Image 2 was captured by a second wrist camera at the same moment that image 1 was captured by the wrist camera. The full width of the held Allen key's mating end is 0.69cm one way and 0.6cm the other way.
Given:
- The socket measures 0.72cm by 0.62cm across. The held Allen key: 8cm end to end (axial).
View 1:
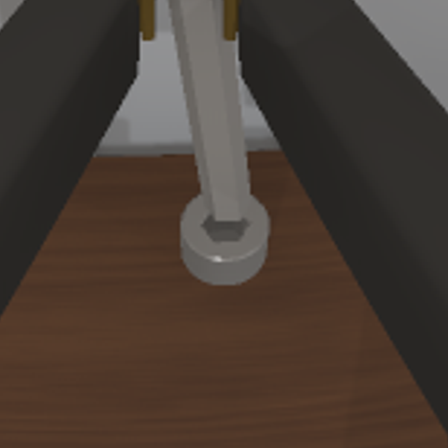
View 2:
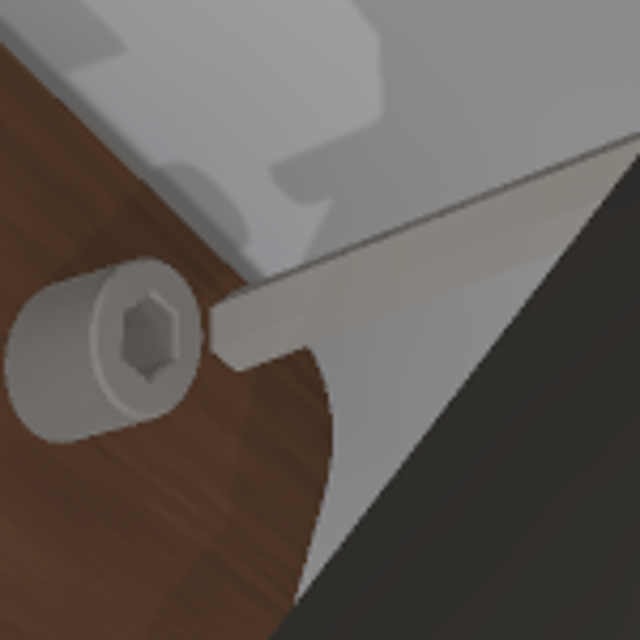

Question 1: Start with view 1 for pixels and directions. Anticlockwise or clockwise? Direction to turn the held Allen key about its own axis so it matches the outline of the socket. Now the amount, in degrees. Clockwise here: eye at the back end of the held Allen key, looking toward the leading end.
Anticlockwise, 3 degrees
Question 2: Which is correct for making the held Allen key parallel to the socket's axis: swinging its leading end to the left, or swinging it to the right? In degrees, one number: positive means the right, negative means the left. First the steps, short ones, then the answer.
Leading end at [228, 205]
30 mm back along its center line: [211, 89]
If it were straight, that would be at [234, 88]
The difference has a component of 23.2 px to the left
At about 7.99 px/mm, that's 23.2 / 7.99 = 2.9 mm
Its back end leans asin(2.9 / 30) = 6° that way, so its leading end points to the right
Answer: -6
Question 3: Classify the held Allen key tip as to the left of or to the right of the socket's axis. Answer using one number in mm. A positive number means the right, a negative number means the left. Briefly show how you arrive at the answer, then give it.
Leading end at [228, 205], socket at [225, 222]
Gap along the axis ≈ 9.6 mm
Pushed straight in, it lands at [226, 234]
Its miss has a component of 1.7 px to the right
Scale that way ≈ 6.52 px/mm
Offset = 1.7 / 6.52 = 0.3 mm
Answer: +0.3
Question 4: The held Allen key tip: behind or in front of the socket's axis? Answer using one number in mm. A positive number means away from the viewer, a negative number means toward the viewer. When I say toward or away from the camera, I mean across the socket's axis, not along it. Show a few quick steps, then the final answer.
View 1: leading end at [228, 205], socket at [225, 222]
View 2: leading end at [233, 331], socket at [151, 335]
Let g be the gap along the axis, d the offset away from view 1's camera, and s the offset to the right in view 1
s ≈ 0.3 mm
In view 1 it looks 2.7 mm out along the axis: 0.48 g + 0.88 d = 2.7
In view 2 it looks 6.3 mm out along the axis: 0.76 g + 0.5 d + 0.42 s = 6.3
Solving: g = 9.5 mm, d = -2.1 mm
Answer: -2.1
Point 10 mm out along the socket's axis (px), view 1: [227, 191]
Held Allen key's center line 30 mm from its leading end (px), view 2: [518, 221]
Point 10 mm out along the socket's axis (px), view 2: [245, 307]
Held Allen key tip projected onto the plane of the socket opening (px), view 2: [142, 358]
